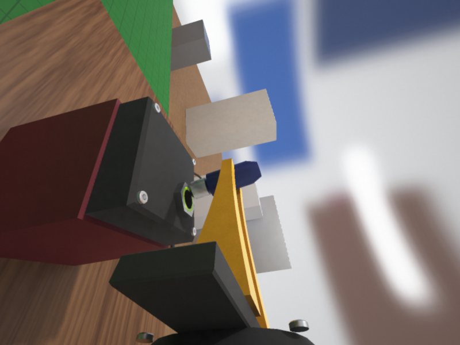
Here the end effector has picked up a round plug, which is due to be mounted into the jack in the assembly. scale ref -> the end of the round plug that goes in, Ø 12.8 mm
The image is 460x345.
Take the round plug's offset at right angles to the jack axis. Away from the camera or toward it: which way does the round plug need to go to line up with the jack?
toward
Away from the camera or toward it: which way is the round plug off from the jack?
away
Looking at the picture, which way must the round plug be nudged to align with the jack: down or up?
Down
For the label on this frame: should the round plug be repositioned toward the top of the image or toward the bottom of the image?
Bottom
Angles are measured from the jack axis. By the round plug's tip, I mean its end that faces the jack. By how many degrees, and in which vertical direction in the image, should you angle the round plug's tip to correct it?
7° up
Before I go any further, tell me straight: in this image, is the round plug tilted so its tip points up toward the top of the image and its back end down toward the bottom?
No
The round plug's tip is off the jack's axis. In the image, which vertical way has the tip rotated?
Down
